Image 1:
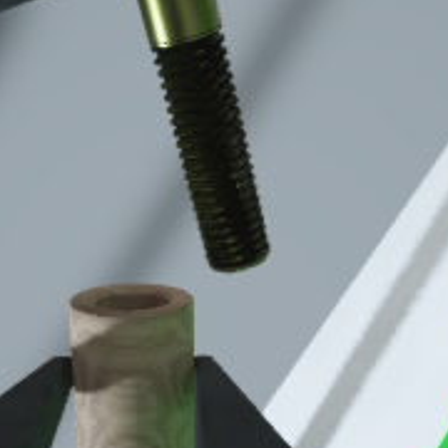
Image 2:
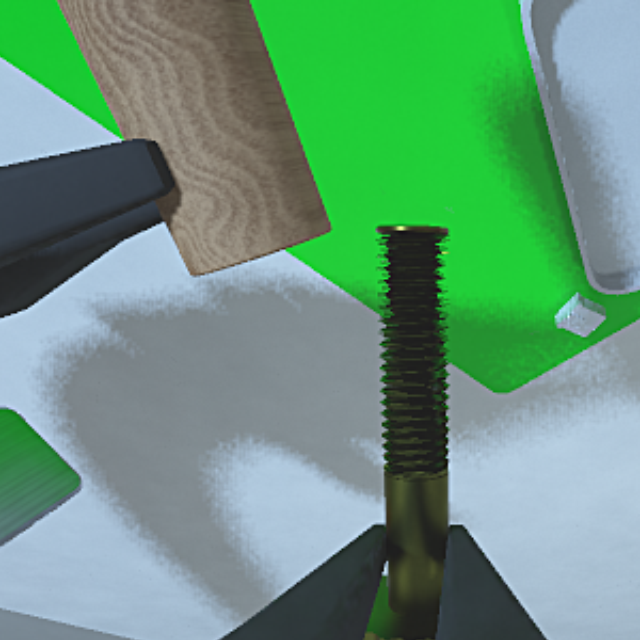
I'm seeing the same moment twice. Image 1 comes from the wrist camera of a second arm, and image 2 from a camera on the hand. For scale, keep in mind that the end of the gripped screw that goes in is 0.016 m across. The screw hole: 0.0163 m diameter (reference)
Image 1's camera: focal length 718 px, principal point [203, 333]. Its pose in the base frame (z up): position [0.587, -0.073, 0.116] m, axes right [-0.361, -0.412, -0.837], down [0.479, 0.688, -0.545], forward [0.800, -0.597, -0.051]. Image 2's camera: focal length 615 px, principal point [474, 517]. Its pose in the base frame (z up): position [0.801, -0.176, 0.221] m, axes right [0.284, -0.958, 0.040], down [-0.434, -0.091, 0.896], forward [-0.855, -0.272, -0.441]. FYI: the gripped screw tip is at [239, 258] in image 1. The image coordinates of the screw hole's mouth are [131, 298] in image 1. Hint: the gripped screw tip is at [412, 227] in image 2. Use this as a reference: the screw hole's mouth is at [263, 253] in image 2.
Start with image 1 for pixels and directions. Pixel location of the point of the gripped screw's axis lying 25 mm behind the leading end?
[215, 160]

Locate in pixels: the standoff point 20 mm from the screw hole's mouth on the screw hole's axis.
[128, 206]

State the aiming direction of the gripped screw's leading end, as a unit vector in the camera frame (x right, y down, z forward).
[0.24, 0.83, 0.51]

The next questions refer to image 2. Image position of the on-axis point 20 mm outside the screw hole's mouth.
[307, 356]

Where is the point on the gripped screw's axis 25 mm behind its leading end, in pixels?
[414, 351]

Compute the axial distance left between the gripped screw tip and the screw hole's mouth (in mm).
4.6

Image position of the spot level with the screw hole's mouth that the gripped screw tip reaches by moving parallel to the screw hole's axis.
[405, 203]

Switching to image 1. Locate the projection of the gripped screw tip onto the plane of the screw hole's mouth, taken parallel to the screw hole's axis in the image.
[239, 276]

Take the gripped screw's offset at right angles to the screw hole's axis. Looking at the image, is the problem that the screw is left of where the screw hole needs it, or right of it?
It's right of it.

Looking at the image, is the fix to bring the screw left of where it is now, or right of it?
The fix is to bring it left.

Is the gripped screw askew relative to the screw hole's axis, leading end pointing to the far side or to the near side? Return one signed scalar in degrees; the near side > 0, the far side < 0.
-13

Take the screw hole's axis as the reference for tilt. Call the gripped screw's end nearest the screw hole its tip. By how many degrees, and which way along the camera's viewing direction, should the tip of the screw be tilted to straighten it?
13° toward the camera

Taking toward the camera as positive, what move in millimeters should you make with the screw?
19.5 mm

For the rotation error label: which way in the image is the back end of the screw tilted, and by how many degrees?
Left, 14°
